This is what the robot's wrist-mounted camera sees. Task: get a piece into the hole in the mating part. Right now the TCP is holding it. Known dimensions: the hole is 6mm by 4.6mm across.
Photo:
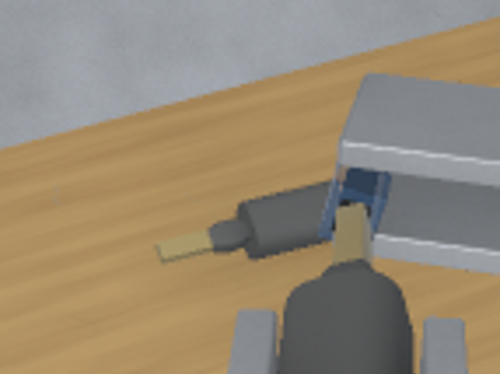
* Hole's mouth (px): [351, 220]
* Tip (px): [354, 220]
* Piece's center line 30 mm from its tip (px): [348, 346]
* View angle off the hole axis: 32.9°
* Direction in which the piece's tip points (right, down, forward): [0.07, -0.62, 0.78]
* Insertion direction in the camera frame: [0.17, -0.65, 0.74]
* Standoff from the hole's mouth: 12.3 mm
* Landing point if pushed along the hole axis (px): [365, 174]
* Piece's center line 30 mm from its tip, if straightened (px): [324, 354]
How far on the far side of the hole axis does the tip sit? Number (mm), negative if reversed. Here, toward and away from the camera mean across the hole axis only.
-7.9
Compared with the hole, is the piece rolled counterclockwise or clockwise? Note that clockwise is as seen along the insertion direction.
Counterclockwise
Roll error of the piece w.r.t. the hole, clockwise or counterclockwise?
Counterclockwise
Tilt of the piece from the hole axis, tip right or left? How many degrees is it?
Left, 5.0°
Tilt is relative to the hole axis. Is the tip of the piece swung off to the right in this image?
No.
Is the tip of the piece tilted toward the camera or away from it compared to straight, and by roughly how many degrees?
Away from the camera, 3.7°
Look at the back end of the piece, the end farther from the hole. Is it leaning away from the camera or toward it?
Toward it
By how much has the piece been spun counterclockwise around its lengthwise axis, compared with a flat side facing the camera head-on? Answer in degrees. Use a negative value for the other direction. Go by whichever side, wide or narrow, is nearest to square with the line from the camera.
16.3
